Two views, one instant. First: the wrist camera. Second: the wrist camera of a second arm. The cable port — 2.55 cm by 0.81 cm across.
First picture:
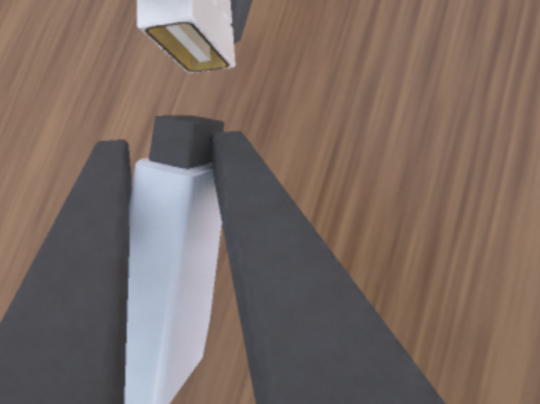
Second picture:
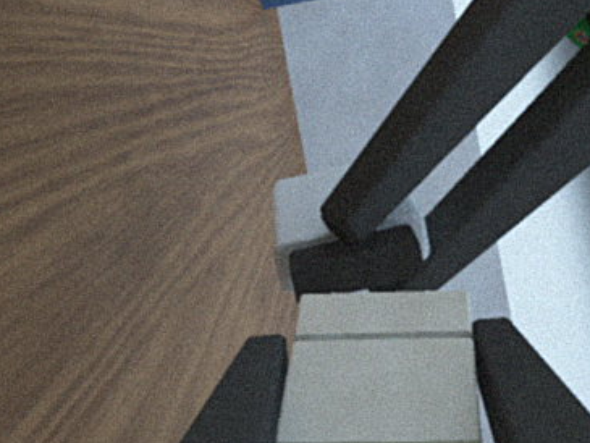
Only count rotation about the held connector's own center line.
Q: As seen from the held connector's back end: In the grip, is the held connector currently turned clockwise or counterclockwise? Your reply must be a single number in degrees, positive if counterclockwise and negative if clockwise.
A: 18
